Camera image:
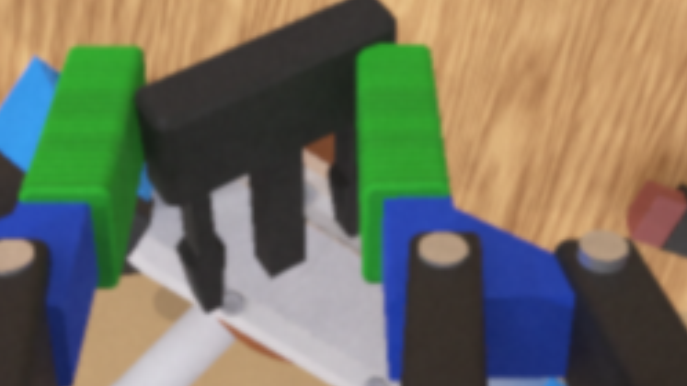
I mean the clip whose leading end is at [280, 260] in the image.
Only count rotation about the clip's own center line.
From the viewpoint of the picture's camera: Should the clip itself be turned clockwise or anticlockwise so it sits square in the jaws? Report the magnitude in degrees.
32° clockwise
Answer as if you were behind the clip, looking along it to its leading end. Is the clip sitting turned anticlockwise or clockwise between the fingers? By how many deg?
32° anticlockwise
